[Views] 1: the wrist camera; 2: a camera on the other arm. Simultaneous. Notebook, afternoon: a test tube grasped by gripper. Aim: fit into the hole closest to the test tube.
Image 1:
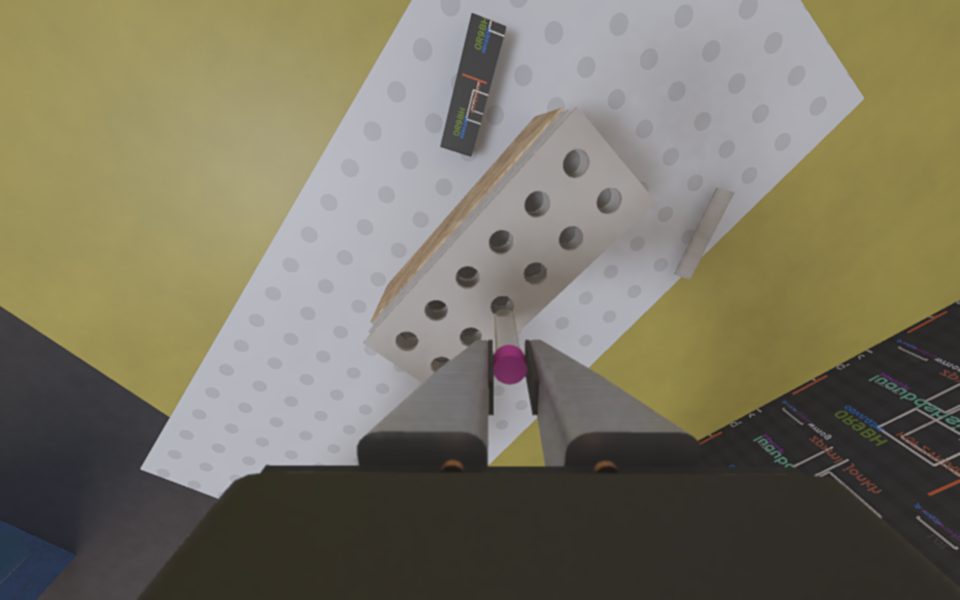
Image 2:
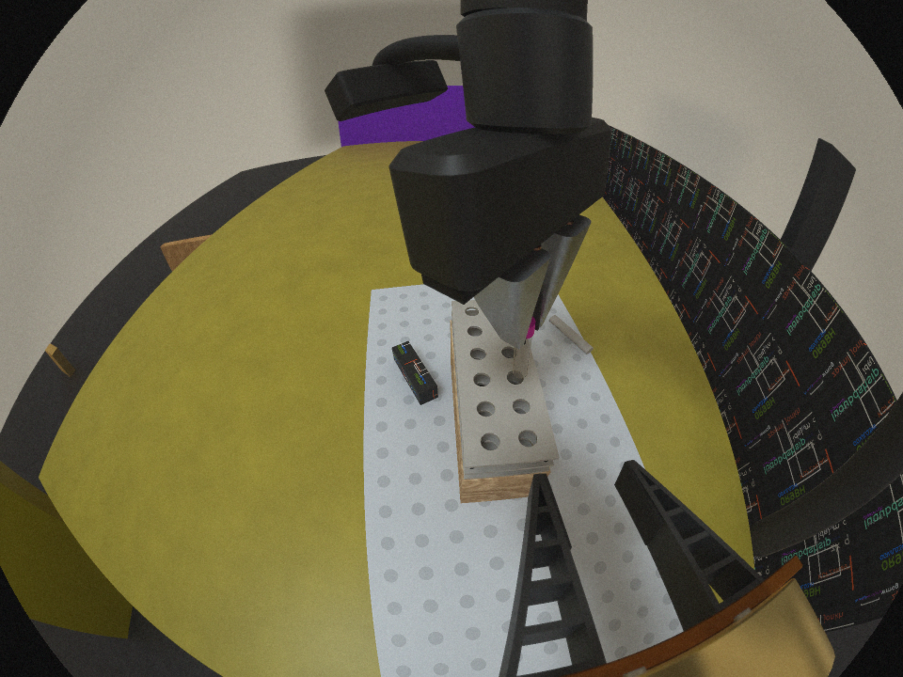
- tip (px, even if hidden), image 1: (504, 317)
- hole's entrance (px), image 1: (502, 306)
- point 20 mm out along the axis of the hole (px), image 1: (506, 322)
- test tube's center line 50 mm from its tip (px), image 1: (509, 362)
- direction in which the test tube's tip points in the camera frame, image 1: [0.02, -0.35, 0.94]
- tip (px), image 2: (520, 372)
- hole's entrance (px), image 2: (515, 377)
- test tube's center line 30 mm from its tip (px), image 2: (522, 347)
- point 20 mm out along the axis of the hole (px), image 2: (519, 361)
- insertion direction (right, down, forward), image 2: [-0.01, 0.67, 0.74]
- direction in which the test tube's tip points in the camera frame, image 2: [0.10, 0.66, 0.75]
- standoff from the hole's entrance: 8.3 mm
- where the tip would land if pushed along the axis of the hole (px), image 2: (518, 379)
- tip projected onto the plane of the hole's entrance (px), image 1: (502, 311)
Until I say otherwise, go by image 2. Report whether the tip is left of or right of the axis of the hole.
right
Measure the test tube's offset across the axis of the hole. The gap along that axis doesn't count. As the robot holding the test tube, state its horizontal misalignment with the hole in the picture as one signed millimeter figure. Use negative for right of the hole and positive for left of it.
-2.8 mm
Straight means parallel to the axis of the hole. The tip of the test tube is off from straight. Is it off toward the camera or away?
away
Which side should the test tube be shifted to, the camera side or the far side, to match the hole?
The far side, 1.0 mm.
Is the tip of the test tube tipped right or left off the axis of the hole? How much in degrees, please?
right, 5°
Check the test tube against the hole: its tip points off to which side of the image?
Right
